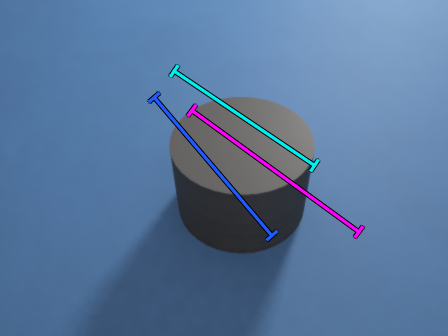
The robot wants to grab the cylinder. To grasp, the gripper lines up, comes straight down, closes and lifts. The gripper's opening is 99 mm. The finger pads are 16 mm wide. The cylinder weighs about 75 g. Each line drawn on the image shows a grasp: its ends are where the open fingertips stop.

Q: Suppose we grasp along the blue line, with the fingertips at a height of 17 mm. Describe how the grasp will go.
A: It's held firmly, and lifts cleanly.
